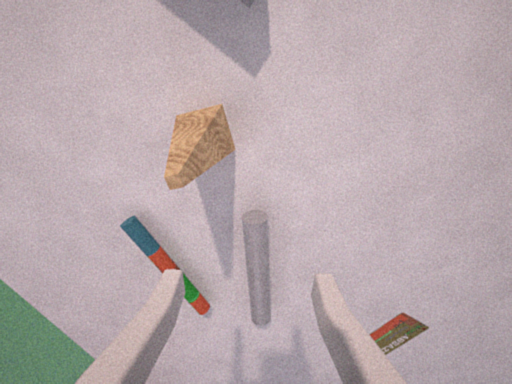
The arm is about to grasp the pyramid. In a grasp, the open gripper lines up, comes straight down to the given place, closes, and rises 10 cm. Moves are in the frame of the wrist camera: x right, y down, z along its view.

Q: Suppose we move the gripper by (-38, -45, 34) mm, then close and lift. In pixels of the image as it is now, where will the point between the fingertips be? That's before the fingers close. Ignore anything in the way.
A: (185, 187)

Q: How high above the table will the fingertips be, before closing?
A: 73 mm

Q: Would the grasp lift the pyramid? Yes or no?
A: No

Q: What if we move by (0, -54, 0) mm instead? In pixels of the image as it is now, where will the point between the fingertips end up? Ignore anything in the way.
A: (248, 165)

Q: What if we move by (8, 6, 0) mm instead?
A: (265, 297)
